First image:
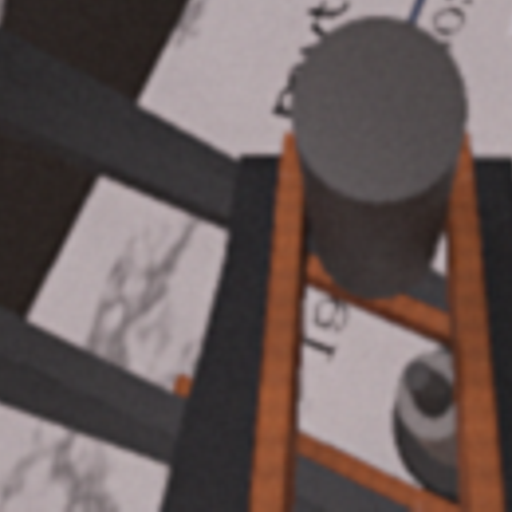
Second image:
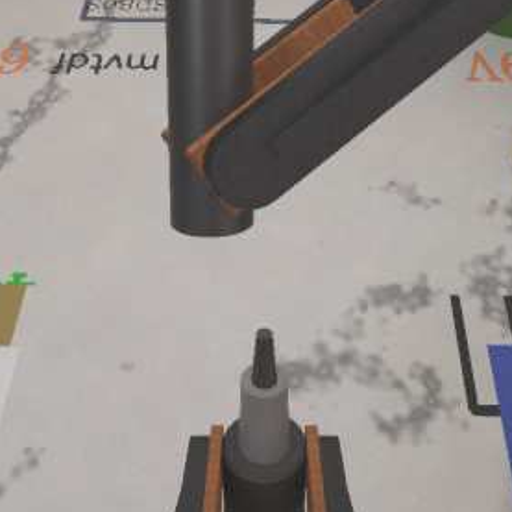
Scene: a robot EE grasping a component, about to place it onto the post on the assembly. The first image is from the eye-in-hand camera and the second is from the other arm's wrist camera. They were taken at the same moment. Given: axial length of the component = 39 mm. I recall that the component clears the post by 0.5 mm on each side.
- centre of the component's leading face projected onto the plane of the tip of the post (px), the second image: (216, 343)
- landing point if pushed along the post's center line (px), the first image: (420, 288)
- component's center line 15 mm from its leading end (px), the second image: (210, 112)
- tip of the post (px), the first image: (415, 375)
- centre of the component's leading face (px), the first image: (376, 227)
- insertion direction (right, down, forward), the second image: [0.00, 0.92, 0.40]
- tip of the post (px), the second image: (264, 333)
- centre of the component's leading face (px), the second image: (212, 224)
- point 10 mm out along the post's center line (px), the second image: (264, 278)
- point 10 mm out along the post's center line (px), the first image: (394, 351)
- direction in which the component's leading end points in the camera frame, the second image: [0.00, 0.98, 0.17]
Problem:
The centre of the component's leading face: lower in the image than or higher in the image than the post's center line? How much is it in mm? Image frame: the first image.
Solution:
7 mm higher
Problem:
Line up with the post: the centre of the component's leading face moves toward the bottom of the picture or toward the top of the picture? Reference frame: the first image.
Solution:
down
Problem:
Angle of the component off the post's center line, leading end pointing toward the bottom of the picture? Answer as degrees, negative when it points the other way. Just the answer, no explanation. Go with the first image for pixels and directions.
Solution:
-5
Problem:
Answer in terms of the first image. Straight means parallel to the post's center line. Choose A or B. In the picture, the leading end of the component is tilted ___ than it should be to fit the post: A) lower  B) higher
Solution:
B
